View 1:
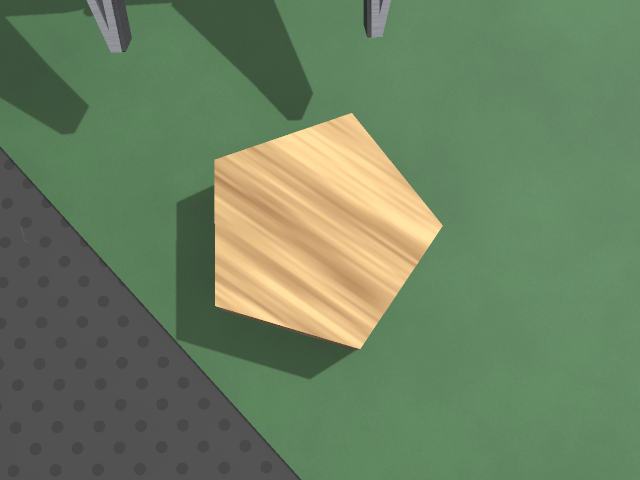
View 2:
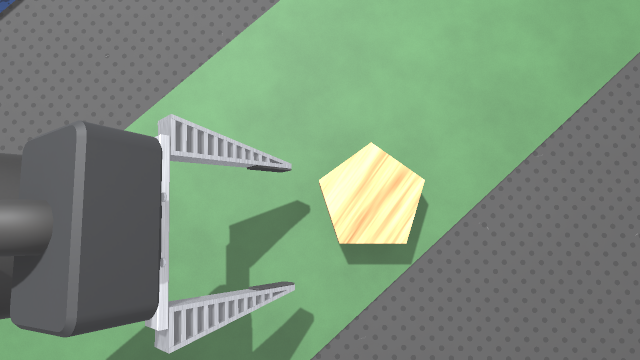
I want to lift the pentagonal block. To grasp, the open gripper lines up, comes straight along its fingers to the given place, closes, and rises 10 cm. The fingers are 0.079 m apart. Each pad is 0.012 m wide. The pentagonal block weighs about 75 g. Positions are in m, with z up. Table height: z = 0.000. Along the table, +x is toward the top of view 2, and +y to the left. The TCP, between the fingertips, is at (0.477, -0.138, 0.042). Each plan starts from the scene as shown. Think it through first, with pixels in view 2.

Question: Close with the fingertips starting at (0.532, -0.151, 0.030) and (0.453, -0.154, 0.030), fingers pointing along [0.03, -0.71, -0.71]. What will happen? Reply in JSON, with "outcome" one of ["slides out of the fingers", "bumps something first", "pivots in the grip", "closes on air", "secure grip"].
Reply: Open fingertips: (306, 153) and (309, 257)
Their height above the table: 0.030 m
Way in: clear.
Between the pads: nothing. They close 0.007 m short of it.
Answer: {"outcome": "closes on air"}

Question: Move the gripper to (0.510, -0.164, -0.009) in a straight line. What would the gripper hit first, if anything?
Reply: Path of the gripper's tip: (287, 225) to (323, 187)
Height above the table: 0.042 m to -0.009 m
After 0.049 m, a finger hits the table at (308, 145).
Answer: The table

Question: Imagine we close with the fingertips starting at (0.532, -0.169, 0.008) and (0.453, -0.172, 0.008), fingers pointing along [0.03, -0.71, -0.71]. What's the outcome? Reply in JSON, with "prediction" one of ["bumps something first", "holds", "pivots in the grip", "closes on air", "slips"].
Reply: Open fingertips: (330, 158) and (334, 255)
Their height above the table: 0.008 m
Way in: clear.
The fingers overlap it by 0.019 m from their tips.
They meet a corner or a slope.
That's too steep for friction to hold.
Answer: {"prediction": "slips"}

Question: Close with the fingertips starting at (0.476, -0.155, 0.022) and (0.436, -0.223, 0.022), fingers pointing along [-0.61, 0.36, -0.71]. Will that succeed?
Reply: Open fingertips: (311, 227) and (400, 280)
Their height above the table: 0.022 m
Way in: clear.
The fingers overlap it by 0.016 m from their tips.
They meet a corner or a slope.
That's too steep for friction to hold.
Answer: No

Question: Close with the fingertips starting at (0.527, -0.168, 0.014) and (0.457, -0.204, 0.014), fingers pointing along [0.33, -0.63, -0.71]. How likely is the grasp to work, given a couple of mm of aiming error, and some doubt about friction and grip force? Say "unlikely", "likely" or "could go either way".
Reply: Open fingertips: (328, 164) and (374, 251)
Their height above the table: 0.014 m
Way in: clear.
The fingers overlap it by 0.026 m from their tips.
Width at the pads: 0.064 m
Once gripped, the pads press on it about 20° from head-on.
Weight: about 75 g
Center of mass: (369, 198)
The pads can hold that.
Answer: likely

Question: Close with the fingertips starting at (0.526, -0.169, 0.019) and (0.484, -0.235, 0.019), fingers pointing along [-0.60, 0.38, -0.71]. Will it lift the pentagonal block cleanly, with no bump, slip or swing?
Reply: Open fingertips: (329, 164) and (414, 217)
Their height above the table: 0.019 m
Way in: clear.
The fingers overlap it by 0.019 m from their tips.
Width at the pads: 0.071 m
Once gripped, the pads press on it about 20° from head-on.
Weight: about 75 g
Center of mass: (369, 198)
The pads can hold that.
Answer: Yes

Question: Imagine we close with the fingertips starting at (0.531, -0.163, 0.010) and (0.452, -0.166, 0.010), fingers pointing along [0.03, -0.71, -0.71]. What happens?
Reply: Open fingertips: (322, 160) and (326, 257)
Their height above the table: 0.010 m
Way in: clear.
The fingers overlap it by 0.011 m from their tips.
They only catch its edge, so the first finger pushes it aside.
Answer: A finger catches its edge, and pushes it aside.

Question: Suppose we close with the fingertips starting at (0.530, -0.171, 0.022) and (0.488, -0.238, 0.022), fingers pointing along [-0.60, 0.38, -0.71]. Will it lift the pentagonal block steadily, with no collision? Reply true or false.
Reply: Open fingertips: (332, 159) and (419, 212)
Their height above the table: 0.022 m
Way in: clear.
The fingers overlap it by 0.016 m from their tips.
Width at the pads: 0.068 m
Once gripped, the pads press on it about 20° from head-on.
Weight: about 75 g
Center of mass: (369, 198)
The pads can hold that.
Answer: true
